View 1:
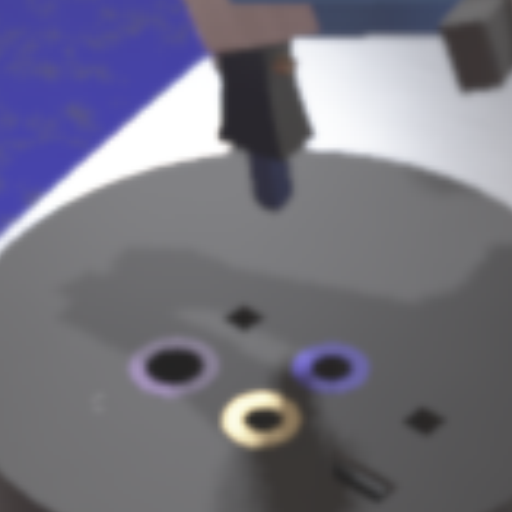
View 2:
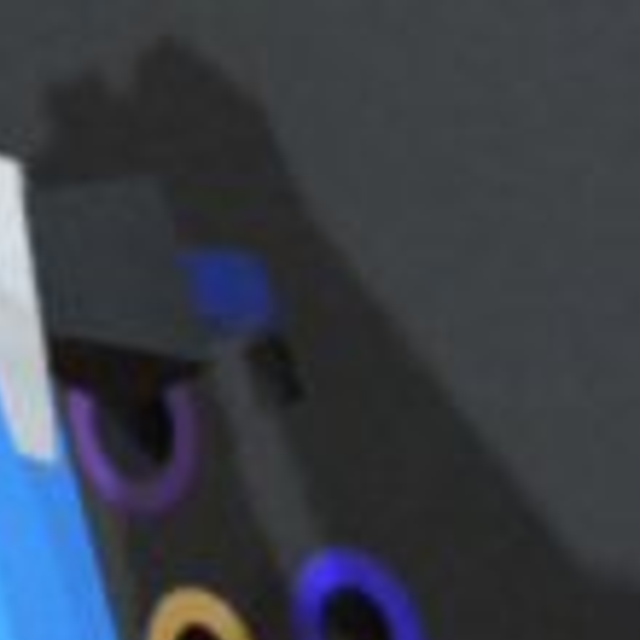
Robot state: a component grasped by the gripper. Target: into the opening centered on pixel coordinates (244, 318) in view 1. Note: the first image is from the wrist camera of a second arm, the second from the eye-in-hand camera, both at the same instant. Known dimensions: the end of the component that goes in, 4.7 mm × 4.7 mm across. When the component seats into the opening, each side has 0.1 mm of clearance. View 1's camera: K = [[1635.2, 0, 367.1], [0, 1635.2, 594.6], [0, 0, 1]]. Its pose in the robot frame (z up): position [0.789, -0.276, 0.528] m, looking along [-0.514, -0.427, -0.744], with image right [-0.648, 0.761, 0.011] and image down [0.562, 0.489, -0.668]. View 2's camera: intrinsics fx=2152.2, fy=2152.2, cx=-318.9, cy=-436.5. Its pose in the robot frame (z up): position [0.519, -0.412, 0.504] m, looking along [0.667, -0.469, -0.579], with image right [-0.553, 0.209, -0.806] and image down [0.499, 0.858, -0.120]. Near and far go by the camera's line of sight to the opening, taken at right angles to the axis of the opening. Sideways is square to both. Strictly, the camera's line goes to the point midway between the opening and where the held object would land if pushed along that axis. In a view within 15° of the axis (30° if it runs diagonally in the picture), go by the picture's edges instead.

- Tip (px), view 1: [275, 207]
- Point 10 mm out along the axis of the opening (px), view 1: [241, 268]
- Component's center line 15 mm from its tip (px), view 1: [263, 121]
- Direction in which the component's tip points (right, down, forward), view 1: [0.08, 0.73, 0.68]
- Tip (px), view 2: [256, 298]
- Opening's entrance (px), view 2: [270, 374]
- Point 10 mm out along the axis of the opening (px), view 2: [186, 387]
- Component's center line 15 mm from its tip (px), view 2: [108, 287]
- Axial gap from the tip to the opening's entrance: 1.34 cm
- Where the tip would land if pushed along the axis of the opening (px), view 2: [370, 285]
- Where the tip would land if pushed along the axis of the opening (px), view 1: [277, 274]
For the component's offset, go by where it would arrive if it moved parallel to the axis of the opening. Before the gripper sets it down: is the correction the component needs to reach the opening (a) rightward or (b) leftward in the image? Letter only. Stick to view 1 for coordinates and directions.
b
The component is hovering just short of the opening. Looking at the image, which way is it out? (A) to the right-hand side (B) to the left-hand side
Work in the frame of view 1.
A
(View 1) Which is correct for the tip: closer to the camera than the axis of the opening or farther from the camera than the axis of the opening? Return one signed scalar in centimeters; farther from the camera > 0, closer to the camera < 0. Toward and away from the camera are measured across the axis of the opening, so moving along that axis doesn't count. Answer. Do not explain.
1.12
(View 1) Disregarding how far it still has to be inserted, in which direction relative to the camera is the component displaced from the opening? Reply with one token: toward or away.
away
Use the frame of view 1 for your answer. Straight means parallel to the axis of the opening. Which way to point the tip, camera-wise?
Away from the camera.
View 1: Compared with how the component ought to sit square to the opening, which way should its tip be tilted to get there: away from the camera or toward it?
Away from the camera
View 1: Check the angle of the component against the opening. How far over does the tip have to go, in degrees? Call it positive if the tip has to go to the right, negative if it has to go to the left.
-5°
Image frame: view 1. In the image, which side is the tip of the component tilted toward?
Right
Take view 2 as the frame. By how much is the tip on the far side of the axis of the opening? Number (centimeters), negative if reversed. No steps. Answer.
-1.14
